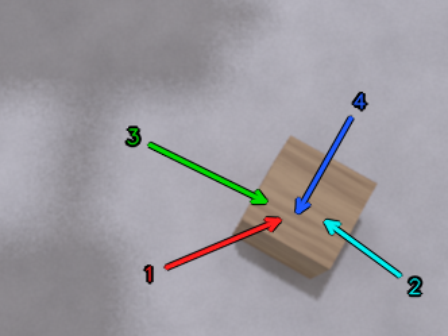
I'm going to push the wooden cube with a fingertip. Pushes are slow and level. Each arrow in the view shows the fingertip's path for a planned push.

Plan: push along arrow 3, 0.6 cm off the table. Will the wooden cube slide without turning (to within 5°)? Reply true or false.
true

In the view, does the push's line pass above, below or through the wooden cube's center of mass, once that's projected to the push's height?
Through it

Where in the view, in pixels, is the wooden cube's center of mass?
[300, 210]

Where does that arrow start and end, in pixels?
From [150, 144] to [264, 201]
